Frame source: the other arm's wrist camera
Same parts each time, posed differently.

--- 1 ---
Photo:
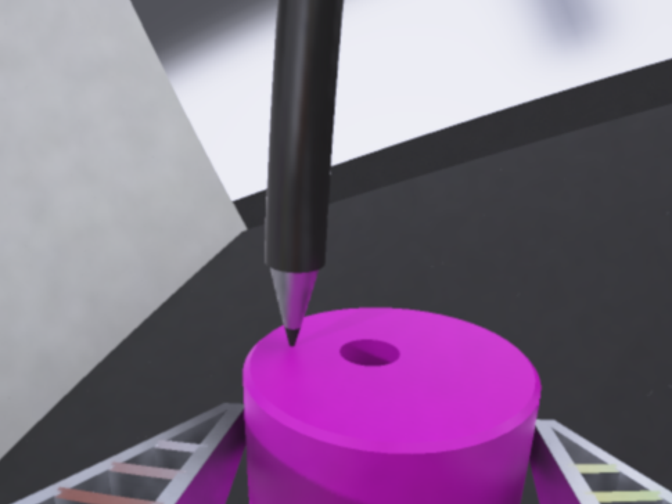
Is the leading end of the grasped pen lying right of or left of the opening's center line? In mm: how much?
13.5 mm left
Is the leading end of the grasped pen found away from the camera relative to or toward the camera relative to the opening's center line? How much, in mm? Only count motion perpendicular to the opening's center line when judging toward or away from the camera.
1.4 mm away
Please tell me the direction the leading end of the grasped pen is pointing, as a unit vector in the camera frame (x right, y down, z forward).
[-0.10, 0.94, 0.33]
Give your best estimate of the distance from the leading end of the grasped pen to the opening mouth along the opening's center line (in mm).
0.2

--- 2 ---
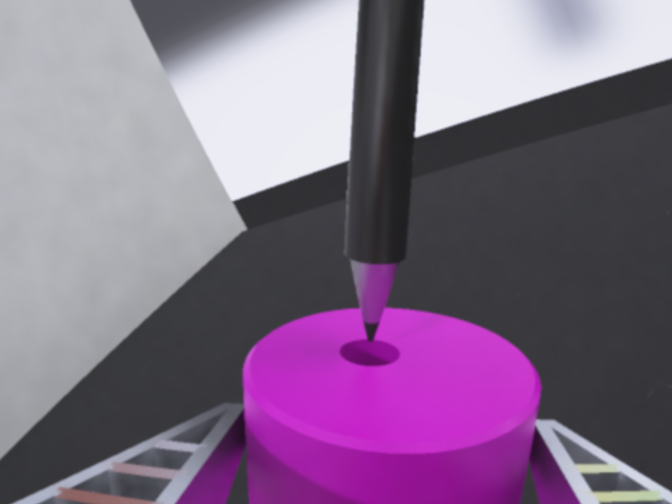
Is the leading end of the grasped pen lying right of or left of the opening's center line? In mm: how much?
0.0 mm
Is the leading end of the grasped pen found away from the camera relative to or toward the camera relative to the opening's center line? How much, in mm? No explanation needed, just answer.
0.0 mm
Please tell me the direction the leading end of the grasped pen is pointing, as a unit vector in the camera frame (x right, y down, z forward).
[-0.07, 0.95, 0.31]
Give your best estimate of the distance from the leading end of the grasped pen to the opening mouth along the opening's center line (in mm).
2.3

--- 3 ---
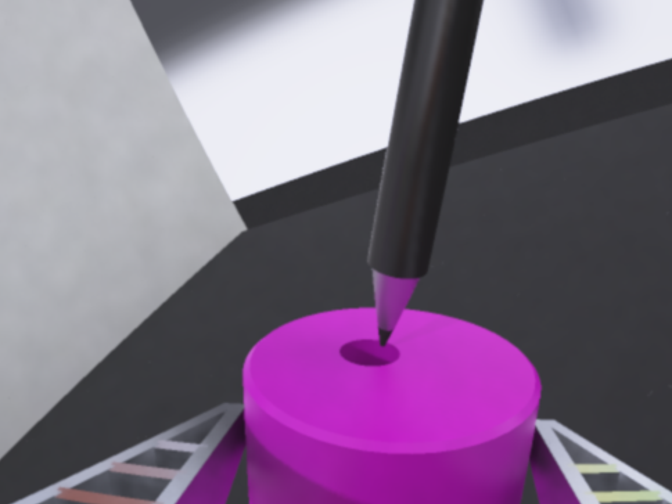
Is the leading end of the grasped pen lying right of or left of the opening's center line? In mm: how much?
2.1 mm right
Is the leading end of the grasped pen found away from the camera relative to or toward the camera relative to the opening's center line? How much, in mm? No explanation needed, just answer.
1.3 mm away
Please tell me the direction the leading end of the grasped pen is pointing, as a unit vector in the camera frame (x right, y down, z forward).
[-0.18, 0.90, 0.39]
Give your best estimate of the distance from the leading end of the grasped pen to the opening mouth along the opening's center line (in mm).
0.9

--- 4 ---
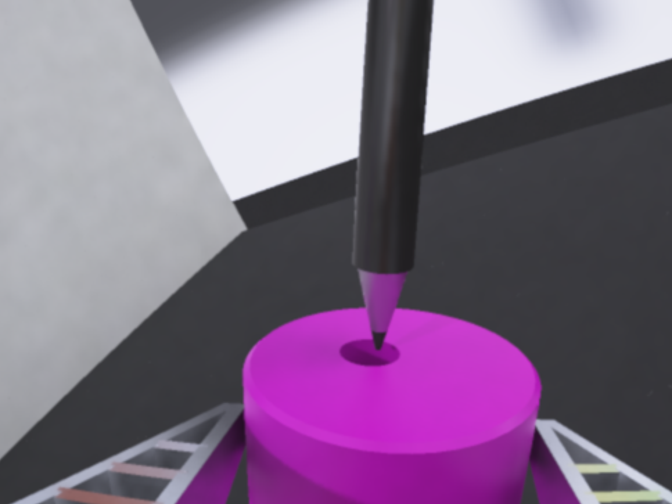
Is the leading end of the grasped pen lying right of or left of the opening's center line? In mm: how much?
1.4 mm right
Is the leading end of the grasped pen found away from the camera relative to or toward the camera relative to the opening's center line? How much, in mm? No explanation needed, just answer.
0.3 mm toward
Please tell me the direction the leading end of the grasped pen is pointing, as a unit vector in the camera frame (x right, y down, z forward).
[-0.07, 0.95, 0.31]
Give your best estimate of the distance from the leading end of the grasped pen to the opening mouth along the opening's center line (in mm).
0.9

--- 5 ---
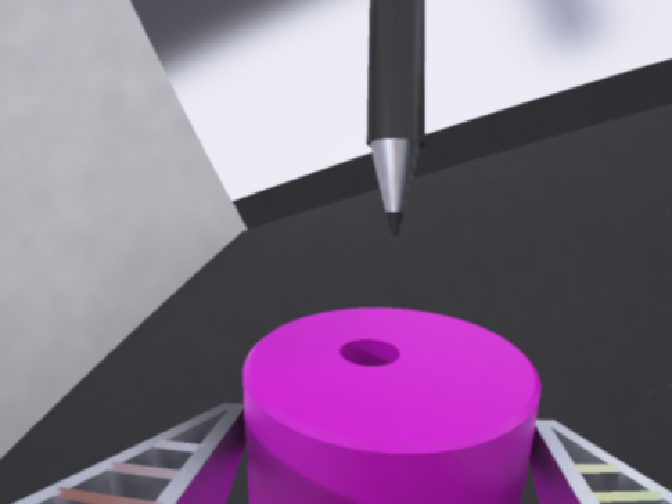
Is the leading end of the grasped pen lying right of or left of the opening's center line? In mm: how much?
3.0 mm right
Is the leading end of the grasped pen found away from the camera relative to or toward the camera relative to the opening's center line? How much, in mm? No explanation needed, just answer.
3.1 mm away
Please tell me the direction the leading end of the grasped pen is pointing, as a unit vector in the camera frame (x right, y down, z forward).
[-0.01, 1.00, -0.06]
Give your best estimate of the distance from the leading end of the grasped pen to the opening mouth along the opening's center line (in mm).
20.3

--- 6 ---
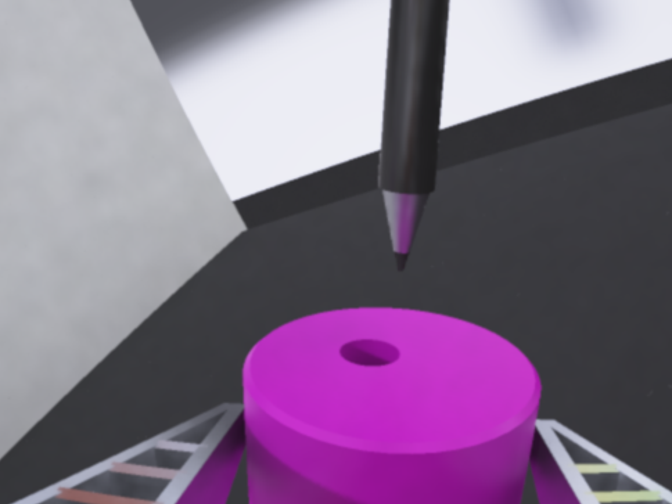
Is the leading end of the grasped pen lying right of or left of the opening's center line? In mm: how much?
4.5 mm right
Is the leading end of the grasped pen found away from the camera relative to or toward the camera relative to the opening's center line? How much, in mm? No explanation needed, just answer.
12.0 mm away
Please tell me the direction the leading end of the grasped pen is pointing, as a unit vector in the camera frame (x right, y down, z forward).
[-0.07, 0.95, 0.31]
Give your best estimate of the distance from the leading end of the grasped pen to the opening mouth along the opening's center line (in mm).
11.1

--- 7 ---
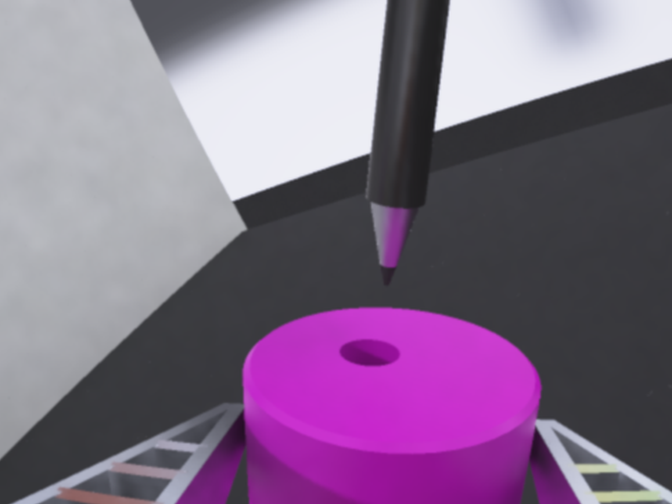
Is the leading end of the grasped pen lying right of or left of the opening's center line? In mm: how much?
2.2 mm right
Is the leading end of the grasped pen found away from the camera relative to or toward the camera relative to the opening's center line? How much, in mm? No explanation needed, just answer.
6.5 mm away
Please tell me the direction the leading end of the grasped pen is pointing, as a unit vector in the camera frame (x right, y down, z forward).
[-0.11, 0.93, 0.34]
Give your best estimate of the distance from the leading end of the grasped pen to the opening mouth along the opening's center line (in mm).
10.3

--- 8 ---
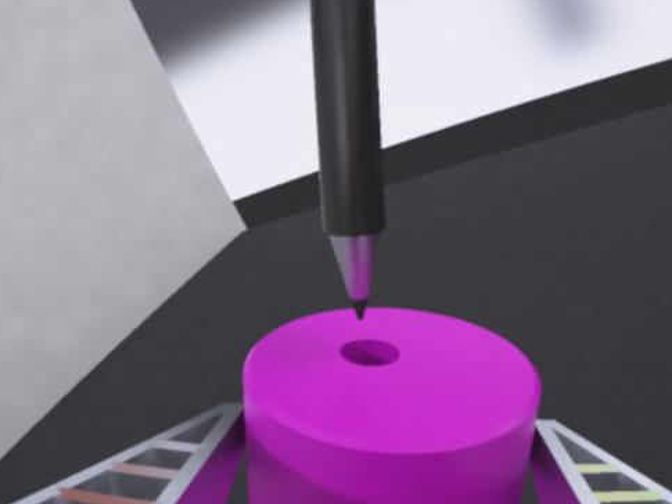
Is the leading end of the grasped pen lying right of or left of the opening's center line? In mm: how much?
1.9 mm left
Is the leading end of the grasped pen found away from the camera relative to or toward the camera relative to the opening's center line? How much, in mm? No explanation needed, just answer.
0.8 mm toward
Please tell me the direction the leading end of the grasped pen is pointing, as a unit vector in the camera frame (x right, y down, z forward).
[0.04, 0.96, 0.28]
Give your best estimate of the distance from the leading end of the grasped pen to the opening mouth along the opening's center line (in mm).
6.7
